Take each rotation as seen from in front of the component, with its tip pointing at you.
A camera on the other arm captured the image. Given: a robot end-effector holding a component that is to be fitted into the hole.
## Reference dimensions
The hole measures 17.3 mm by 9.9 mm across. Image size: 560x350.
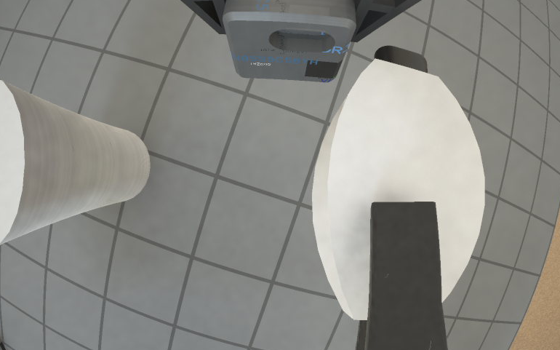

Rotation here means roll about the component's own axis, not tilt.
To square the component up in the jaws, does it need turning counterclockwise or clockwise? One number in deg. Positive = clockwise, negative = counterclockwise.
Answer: 18
